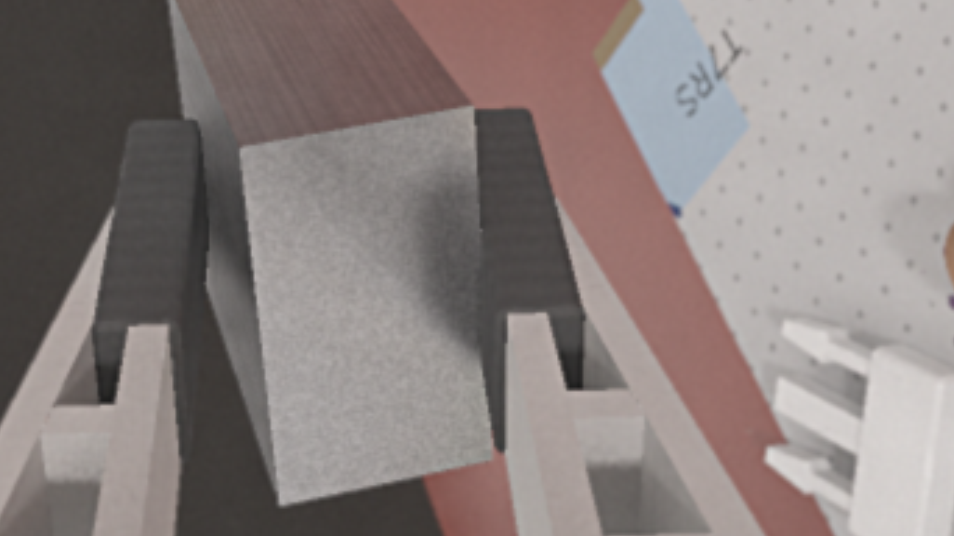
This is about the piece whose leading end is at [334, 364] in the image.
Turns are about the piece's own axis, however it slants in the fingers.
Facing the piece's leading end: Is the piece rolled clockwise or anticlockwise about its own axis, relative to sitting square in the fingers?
Clockwise
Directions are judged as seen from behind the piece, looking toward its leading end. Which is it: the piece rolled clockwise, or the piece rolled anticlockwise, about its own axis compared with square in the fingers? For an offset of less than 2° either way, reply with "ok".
Anticlockwise
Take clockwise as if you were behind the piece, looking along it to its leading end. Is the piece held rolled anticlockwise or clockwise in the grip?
Anticlockwise
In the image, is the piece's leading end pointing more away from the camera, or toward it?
Away
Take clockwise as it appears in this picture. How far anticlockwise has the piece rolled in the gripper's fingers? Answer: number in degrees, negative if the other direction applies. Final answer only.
12.8
